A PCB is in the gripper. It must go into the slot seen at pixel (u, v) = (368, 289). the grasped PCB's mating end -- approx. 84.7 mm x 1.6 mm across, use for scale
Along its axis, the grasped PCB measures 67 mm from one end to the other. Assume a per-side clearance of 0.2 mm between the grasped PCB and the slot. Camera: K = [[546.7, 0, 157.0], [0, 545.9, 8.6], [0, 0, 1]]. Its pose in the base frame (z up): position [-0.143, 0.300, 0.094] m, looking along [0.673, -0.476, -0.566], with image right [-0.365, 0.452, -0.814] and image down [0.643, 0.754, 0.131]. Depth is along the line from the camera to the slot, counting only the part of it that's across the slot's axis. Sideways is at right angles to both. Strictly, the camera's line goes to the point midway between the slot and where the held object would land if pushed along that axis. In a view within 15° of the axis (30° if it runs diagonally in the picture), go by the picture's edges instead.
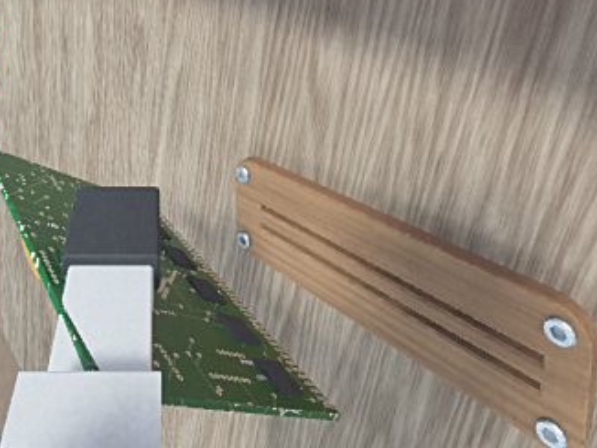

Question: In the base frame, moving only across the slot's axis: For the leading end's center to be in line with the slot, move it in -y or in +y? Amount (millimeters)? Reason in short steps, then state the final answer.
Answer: Move down in the image ≈ 19.0 mm, along [-0.03, 1.00, 0.00]
Move away from the camera ≈ -11.8 mm, along [1.00, 0.03, 0.00]
y: 19.0 × 1.0 + -11.8 × 0.03 = 18.6 mm
Answer: +y, 18.6 mm

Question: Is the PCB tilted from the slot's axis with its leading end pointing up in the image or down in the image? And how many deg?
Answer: down, 24 deg

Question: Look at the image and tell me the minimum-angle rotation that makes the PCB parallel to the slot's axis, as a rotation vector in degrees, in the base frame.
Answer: [-25, 23, 0]

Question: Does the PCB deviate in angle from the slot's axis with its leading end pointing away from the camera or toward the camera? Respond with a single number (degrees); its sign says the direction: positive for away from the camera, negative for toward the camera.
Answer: 25

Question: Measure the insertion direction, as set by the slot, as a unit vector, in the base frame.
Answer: [0.00, 0.00, -1.00]

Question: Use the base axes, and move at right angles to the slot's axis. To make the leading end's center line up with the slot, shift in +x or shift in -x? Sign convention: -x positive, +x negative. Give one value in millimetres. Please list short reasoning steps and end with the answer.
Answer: Move down in the image ≈ 19.0 mm, along [-0.03, 1.00, 0.00]
Move away from the camera ≈ -11.8 mm, along [1.00, 0.03, 0.00]
x: 19.0 × -0.03 + -11.8 × 1.0 = -12.4 mm
Answer: 12.4

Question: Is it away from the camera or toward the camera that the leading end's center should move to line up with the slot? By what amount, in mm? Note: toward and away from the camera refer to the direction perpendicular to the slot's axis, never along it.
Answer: toward, 11.8 mm

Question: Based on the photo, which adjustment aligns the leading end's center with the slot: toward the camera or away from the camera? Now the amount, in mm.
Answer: toward, 11.8 mm

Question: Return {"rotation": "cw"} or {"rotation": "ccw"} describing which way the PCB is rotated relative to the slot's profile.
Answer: {"rotation": "cw"}

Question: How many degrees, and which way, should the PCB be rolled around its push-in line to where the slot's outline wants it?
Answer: 8° counterclockwise.

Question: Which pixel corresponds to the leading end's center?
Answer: [225, 288]

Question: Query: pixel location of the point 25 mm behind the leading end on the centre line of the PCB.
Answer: [161, 270]

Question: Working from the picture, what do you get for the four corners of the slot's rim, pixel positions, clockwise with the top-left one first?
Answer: [262, 224], [531, 380], [530, 388], [263, 230]

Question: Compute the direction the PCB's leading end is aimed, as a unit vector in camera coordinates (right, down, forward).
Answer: [0.72, 0.45, 0.53]

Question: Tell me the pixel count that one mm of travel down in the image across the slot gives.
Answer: 4.1

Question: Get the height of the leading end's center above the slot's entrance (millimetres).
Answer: 34.7 mm

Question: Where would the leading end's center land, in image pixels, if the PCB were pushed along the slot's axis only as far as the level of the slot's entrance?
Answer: [306, 242]

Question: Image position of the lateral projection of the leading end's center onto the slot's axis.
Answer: [285, 347]
